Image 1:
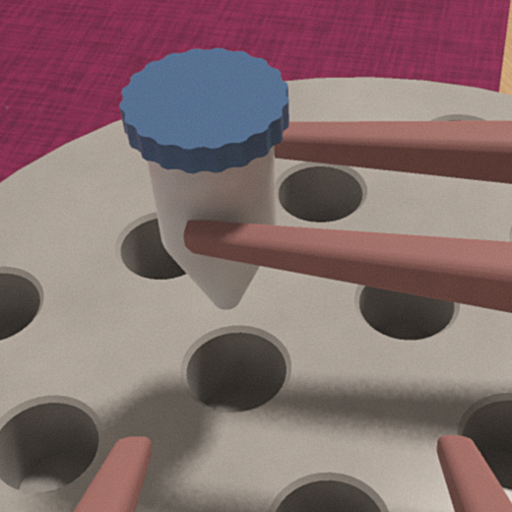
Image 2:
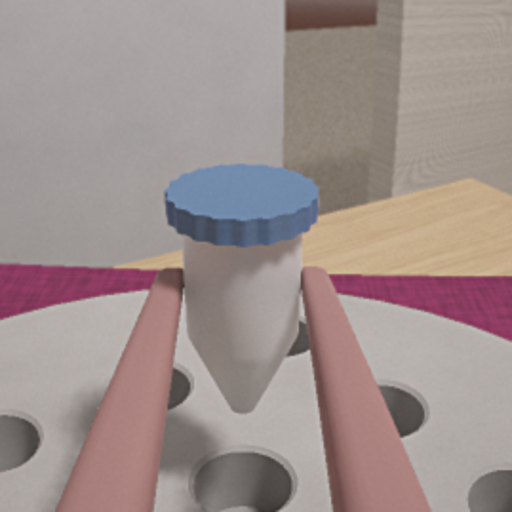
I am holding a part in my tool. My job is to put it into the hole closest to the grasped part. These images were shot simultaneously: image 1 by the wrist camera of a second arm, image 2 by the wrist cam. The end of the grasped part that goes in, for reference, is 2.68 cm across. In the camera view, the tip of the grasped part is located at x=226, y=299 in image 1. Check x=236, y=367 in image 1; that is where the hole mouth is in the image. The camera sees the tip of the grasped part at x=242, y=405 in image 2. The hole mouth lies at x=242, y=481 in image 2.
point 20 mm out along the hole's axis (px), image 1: x=231, y=319
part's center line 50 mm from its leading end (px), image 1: x=208, y=135
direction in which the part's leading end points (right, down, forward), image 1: [0.02, 0.61, 0.79]
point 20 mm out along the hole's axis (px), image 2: x=242, y=428
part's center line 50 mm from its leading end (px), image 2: x=242, y=229
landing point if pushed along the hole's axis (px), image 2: x=242, y=479
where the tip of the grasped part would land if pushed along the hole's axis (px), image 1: x=234, y=367
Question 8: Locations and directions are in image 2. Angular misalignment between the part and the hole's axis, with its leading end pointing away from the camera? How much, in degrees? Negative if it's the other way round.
0
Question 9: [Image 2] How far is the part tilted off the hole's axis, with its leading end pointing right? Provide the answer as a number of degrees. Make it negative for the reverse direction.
0
